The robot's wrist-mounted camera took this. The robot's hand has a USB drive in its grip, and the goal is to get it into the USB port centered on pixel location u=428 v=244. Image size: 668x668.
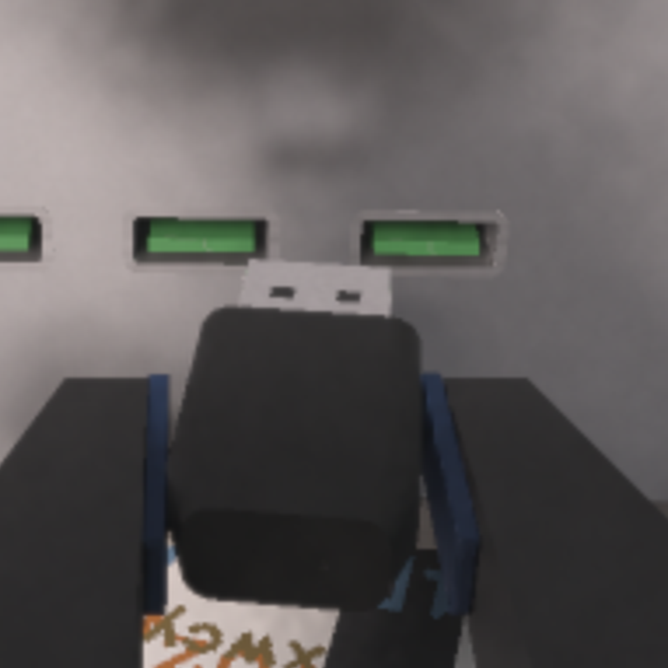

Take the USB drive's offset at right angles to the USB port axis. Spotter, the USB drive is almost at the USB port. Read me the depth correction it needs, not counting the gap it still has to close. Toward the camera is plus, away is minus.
-4.8 mm

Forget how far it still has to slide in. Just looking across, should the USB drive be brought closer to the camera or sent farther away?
farther away

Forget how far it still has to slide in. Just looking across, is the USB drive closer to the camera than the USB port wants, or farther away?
closer

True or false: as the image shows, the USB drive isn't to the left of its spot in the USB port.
False

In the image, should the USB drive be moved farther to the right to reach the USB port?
Yes

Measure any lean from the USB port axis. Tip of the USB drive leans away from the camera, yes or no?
Yes

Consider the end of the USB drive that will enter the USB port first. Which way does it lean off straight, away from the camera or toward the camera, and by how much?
Away from the camera, 4°

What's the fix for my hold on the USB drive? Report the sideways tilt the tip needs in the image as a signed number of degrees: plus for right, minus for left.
-5°

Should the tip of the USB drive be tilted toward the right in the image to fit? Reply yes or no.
no

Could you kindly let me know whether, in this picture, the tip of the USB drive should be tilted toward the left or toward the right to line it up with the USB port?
The tip should be tilted toward the left.
